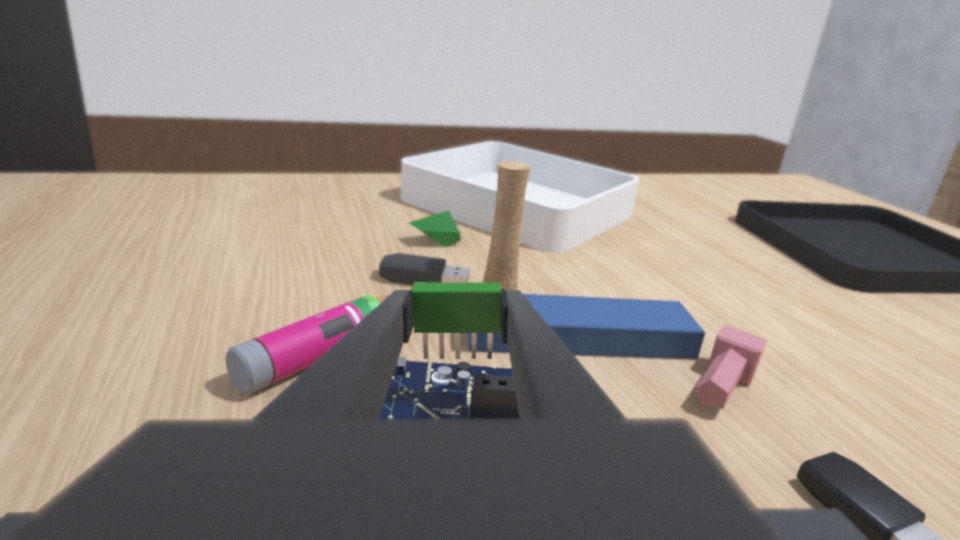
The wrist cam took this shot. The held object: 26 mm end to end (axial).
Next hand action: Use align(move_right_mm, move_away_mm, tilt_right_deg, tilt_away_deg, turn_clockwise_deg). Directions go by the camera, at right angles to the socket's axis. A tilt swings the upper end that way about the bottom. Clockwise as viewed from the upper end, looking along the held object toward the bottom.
align(19.9, -7.1, 5, 3, 0)
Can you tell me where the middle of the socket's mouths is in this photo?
(518, 383)
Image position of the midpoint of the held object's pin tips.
(457, 357)
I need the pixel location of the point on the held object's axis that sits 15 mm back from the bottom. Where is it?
(457, 317)
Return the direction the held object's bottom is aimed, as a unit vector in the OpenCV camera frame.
[-0.01, 0.90, 0.44]
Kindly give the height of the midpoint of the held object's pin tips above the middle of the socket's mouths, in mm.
2 mm
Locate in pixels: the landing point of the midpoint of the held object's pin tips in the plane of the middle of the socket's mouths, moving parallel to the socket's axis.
(457, 363)
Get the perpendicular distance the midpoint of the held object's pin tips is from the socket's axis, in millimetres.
21 mm
